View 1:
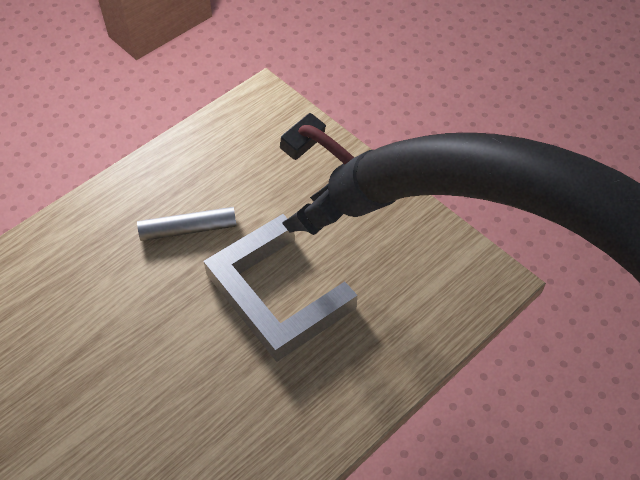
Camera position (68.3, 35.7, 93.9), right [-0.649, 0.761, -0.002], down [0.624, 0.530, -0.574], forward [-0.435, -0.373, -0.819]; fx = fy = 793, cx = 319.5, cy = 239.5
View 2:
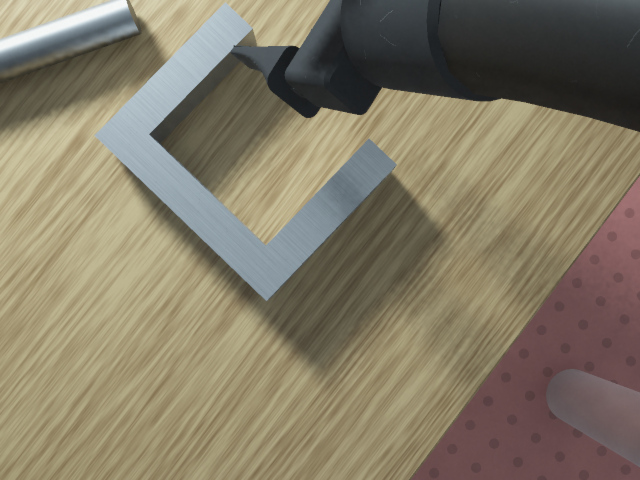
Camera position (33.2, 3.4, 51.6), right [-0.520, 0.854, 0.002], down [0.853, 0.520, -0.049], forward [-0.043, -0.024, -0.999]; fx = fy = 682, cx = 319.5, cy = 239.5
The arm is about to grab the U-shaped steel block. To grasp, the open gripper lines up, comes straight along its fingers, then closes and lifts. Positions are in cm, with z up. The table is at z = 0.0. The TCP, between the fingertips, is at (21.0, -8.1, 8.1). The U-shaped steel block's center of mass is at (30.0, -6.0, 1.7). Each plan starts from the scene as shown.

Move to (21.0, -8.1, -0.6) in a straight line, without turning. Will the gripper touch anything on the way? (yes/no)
yes

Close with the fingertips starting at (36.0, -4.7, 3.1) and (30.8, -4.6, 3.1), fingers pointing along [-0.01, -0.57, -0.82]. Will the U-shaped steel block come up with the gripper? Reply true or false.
false
